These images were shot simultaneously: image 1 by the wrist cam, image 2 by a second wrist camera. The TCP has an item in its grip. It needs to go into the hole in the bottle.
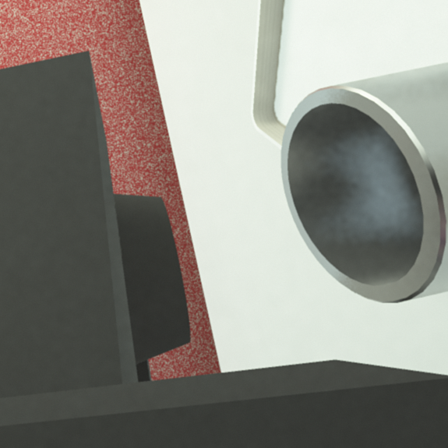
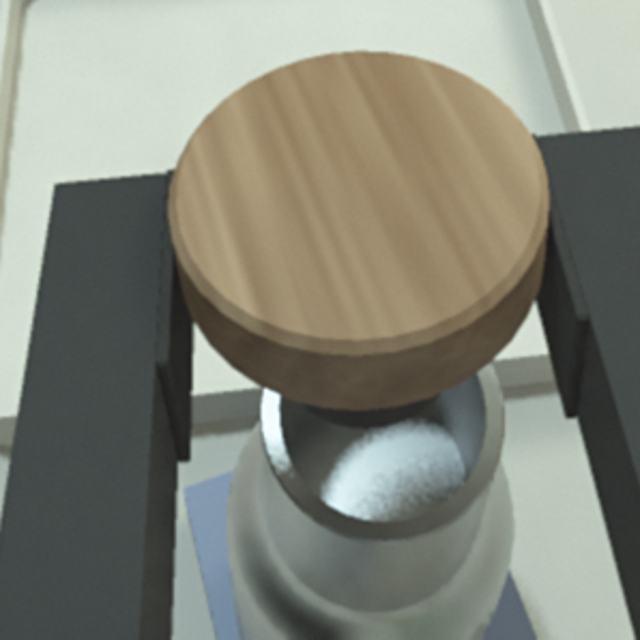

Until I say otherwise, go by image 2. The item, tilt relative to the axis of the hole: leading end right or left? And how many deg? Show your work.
Leading end at x=366, y=341
30 mm back along its center line: x=358, y=184
If it were straight, that would be at x=377, y=216
The difference has a component of 23.5 px left
At about 8.91 px/mm, that's 23.5 / 8.91 = 2.6 mm
Its tail end leans asin(2.6 / 30) = 5° that way, so its leading end points right
So: Right, 5°
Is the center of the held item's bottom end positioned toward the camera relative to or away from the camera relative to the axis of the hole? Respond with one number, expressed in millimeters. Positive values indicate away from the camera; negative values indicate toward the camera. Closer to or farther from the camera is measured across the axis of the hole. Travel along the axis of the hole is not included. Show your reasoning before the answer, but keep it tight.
Image 2: leading end at x=366, y=341, hole at x=382, y=407
Image 1: leading end at x=173, y=266, hole at x=341, y=193
Let g be the gap along the axis, d the offset away from image 2's camera, and s the offset to the right in image 2
s ≈ -3.1 mm
In image 2 it looks 7.4 mm out along the axis: 0.39 g + 0.92 d + 0.02 s = 7.4
In image 1 it looks 25.9 mm out along the axis: 0.83 g + 0.31 d - 0.46 s = 25.9
Solving: g = 31.4 mm, d = -5.2 mm
So: -5.2
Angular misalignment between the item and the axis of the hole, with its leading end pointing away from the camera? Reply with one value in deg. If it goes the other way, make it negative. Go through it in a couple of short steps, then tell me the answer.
If it were straight, the item would be seen about 25° from end-on
It's seen about 33° from end-on
Its tail end leans 33 - 25 = 8° away from the camera, so its leading end points toward the camera
So: -8
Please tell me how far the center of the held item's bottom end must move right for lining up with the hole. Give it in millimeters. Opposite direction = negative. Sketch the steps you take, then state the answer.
Leading end at x=366, y=341, hole at x=382, y=407
Gap along the axis ≈ 31.3 mm
Pushed straight in, it lands at x=358, y=439
Its miss has a component of 21.2 px left
Scale that way ≈ 6.75 px/mm
Offset = 21.2 / 6.75 = 3.1 mm
So: 3.1
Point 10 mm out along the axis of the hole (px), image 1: x=285, y=205
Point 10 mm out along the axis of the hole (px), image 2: x=386, y=378
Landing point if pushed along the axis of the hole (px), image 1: x=353, y=227
